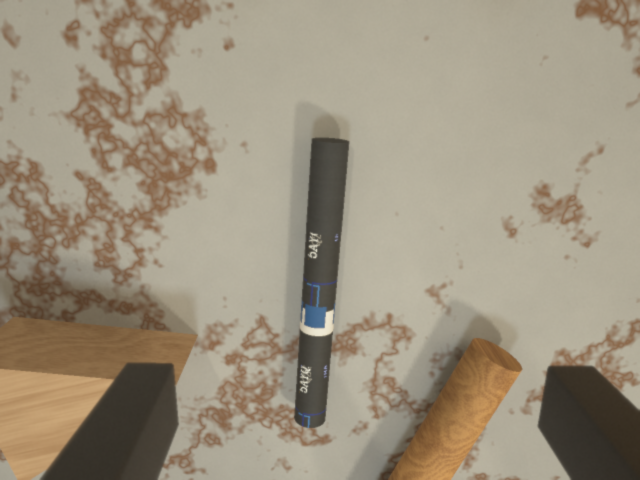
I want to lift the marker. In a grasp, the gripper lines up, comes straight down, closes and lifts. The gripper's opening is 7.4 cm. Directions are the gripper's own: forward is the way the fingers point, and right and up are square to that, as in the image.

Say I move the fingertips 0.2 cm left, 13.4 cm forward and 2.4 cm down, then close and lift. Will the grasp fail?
No.

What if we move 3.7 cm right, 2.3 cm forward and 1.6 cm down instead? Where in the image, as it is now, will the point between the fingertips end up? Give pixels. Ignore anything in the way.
(493, 397)
